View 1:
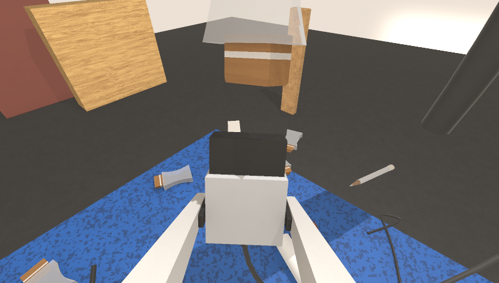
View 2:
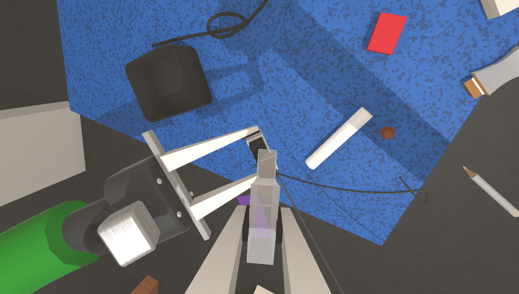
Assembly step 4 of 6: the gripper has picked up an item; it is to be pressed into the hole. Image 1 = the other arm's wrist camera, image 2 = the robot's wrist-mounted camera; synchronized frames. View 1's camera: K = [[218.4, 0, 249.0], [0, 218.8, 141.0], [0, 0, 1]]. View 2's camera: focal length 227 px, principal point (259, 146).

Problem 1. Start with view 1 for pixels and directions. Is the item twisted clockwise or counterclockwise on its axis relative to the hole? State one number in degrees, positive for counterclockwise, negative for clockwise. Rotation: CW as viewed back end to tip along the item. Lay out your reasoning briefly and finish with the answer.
Across its tip, its midline runs from (224, 80) to (280, 86)
Matched to the hole, that would run from (219, 82) to (282, 84)
So it's rolled about 28° clockwise
Answer: -28

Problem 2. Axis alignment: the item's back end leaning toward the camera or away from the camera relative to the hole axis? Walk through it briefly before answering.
Tip at (250, 83)
20 mm back along its center line: (253, 25)
If it were straight, that would be at (253, 27)
The difference has a component of 1.6 px toward the camera
At about 0.69 px/mm, that's 1.6 / 0.69 = 2.3 mm
Its back end leans asin(2.3 / 20) = 7° that way, so its tip points away from the camera
Answer: toward

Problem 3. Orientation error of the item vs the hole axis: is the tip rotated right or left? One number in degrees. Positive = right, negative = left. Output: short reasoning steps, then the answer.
Tip at (250, 83)
20 mm back along its center line: (253, 25)
If it were straight, that would be at (253, 27)
The difference has a component of 0.2 px left
At about 2.76 px/mm, that's 0.2 / 2.76 = 0.1 mm
Its back end leans asin(0.1 / 20) = 0° that way
Answer: 0
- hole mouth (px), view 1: (248, 135)
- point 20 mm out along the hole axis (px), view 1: (250, 86)
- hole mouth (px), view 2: (264, 160)
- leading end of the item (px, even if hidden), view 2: (266, 169)
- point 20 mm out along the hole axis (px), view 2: (266, 168)
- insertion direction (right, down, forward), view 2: [-0.05, -0.22, 0.97]
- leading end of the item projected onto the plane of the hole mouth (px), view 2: (264, 160)
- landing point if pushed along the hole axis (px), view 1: (248, 135)
